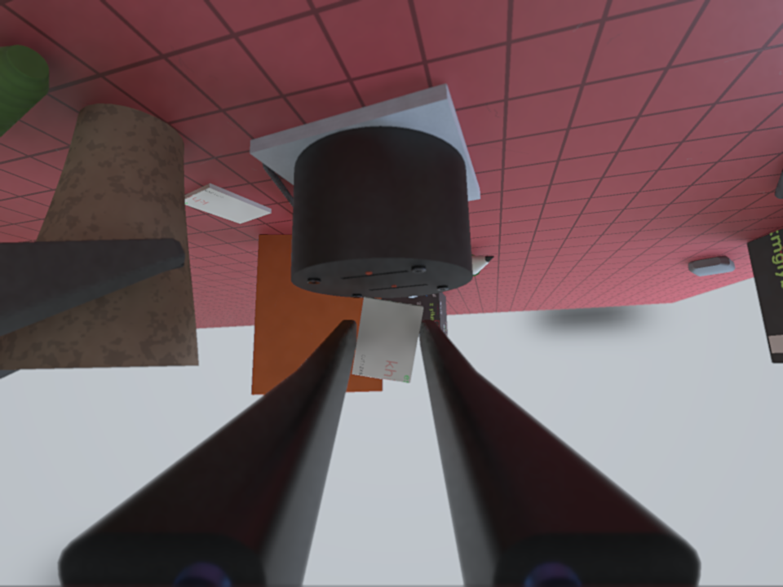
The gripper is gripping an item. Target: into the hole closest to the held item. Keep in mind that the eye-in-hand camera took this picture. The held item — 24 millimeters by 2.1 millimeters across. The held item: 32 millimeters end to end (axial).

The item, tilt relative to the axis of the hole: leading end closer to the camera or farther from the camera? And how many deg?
Closer, 17 degrees
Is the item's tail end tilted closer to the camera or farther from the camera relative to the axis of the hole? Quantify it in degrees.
Farther, 17 degrees
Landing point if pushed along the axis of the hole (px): (393, 289)
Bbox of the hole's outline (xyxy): [368, 283, 428, 290]
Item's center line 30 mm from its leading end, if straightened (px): (395, 378)
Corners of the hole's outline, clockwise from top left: (368, 289), (426, 283), (428, 285), (370, 290)
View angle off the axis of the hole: 78 degrees
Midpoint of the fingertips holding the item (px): (388, 332)
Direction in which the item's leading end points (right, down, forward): [0.16, -0.98, -0.11]
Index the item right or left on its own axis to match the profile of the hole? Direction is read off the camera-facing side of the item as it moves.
Left
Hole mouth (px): (397, 287)
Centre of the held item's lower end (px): (393, 301)
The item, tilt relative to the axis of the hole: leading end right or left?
Right
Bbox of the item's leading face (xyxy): [364, 296, 423, 306]
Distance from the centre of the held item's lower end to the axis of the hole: 3.8 mm
